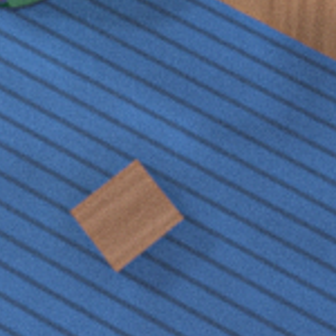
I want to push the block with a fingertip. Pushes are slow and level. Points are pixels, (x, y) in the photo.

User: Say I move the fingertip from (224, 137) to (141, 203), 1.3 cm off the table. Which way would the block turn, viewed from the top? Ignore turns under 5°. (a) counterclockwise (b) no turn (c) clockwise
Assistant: b
